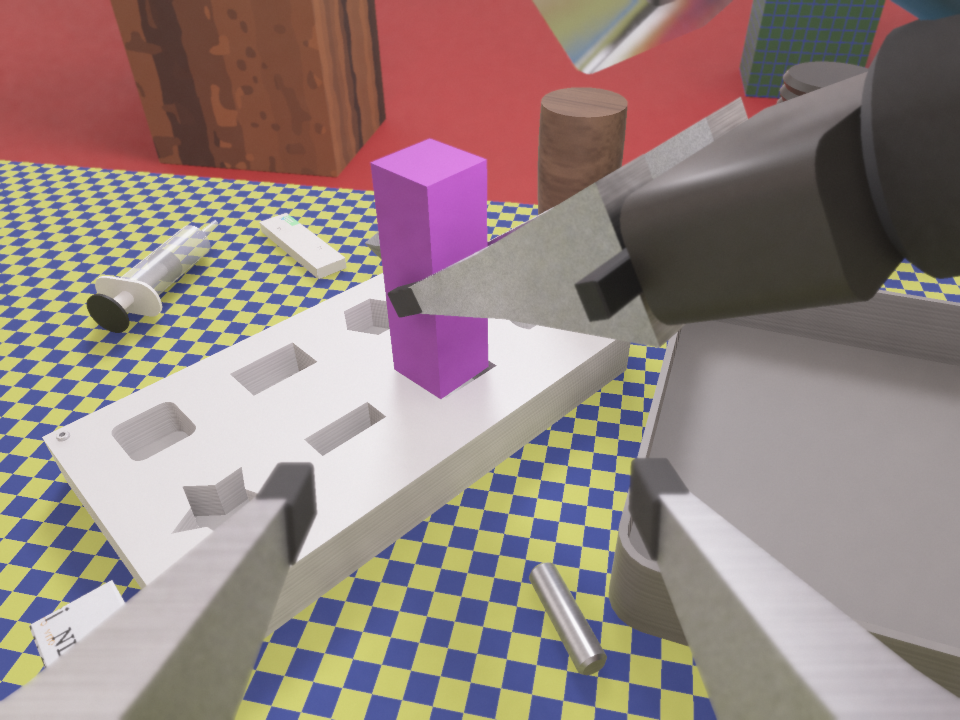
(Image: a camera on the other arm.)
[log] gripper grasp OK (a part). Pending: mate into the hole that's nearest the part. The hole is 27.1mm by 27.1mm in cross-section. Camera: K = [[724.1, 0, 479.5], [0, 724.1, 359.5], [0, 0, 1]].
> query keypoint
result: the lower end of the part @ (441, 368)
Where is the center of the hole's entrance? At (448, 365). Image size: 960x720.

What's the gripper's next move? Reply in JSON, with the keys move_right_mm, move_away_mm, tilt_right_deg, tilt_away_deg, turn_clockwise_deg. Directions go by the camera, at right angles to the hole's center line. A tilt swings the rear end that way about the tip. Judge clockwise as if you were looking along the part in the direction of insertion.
{"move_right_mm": 2.8, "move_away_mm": 1.9, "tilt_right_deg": 0, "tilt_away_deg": 0, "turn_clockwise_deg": 3}
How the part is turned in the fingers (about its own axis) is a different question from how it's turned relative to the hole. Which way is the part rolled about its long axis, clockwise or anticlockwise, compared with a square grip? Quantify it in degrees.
2 degrees clockwise
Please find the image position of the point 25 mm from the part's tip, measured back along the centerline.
(438, 315)
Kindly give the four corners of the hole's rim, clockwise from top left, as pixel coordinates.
(399, 365), (450, 336), (497, 365), (445, 398)
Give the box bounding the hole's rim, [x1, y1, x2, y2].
[399, 336, 497, 398]
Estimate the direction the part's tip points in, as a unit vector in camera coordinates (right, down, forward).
[0.01, 0.78, 0.63]
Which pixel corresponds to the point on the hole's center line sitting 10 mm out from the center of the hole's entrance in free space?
(447, 345)
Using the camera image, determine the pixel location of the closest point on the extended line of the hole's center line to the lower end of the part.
(448, 364)
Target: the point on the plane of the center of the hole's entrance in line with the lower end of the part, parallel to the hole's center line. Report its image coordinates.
(441, 369)
